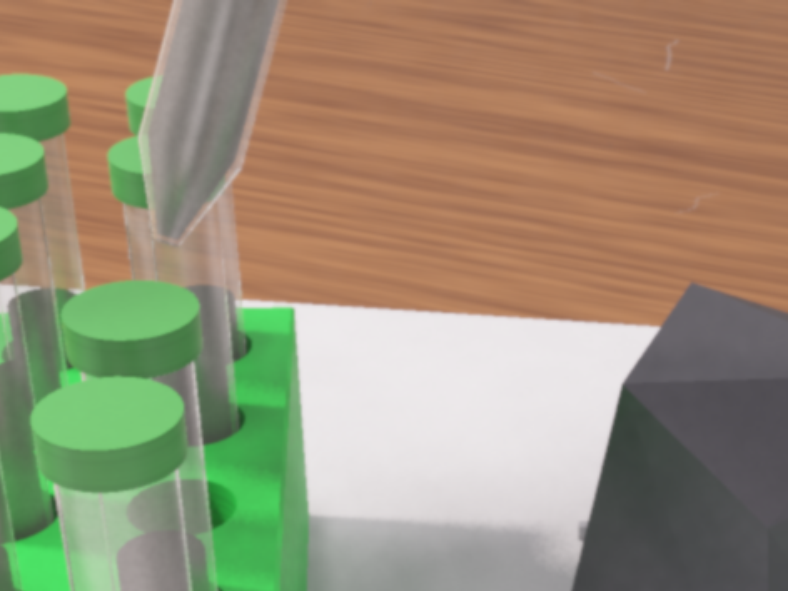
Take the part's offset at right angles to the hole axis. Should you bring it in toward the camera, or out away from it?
Out away from it
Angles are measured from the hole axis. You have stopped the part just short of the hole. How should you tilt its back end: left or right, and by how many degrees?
Left, 21°
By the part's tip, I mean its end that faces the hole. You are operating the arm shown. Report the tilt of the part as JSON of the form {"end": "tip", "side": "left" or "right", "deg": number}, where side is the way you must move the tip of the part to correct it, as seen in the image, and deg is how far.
{"end": "tip", "side": "right", "deg": 21}
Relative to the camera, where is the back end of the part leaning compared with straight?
Away from the camera
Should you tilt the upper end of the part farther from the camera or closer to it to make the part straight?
closer
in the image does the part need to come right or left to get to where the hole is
left
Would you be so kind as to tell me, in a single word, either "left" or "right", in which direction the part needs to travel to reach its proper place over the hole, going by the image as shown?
left
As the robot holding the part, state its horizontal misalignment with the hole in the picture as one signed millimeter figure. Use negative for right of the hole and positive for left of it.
-2 mm
